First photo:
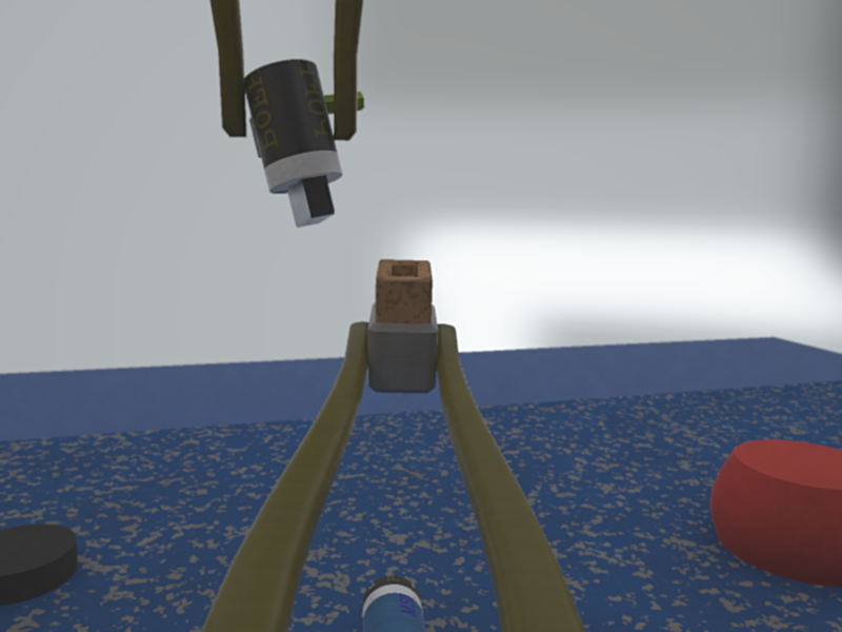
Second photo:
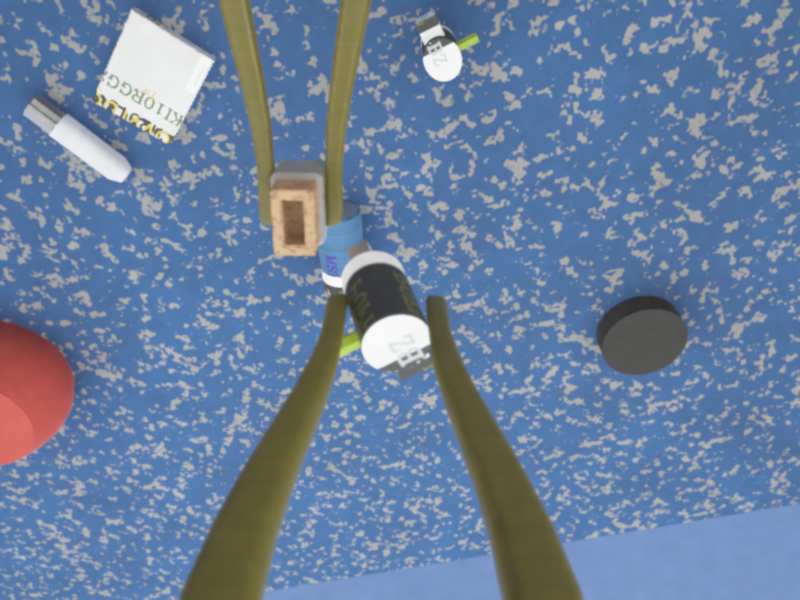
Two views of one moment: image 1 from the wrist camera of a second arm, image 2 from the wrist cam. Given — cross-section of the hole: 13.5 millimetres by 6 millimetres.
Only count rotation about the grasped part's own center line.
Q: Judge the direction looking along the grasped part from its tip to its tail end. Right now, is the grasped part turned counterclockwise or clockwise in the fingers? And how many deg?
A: 23° clockwise
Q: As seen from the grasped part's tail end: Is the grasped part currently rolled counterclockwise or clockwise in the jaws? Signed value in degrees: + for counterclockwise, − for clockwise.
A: +23
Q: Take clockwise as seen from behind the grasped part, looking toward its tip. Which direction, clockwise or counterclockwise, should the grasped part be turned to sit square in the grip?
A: clockwise
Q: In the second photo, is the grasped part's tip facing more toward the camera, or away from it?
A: away
